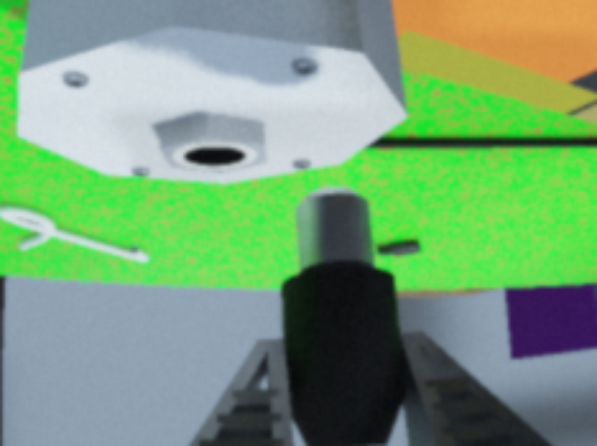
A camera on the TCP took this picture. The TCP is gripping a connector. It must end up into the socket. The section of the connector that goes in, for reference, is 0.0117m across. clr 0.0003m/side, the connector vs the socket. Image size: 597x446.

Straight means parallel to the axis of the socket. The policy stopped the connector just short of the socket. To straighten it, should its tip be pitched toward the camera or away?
Its tip should be pitched toward the camera.

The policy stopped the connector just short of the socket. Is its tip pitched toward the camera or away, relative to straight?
Its tip is pitched away from the camera.

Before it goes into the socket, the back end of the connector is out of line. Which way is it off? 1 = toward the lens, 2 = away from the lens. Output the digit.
1

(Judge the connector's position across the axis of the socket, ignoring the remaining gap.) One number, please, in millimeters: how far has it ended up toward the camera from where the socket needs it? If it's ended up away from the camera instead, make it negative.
+19 mm

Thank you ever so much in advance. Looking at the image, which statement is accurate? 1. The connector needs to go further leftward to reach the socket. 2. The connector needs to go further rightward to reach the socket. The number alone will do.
1

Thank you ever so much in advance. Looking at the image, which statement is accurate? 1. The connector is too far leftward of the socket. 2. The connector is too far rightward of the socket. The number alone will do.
2

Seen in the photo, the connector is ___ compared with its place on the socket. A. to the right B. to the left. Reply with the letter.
A
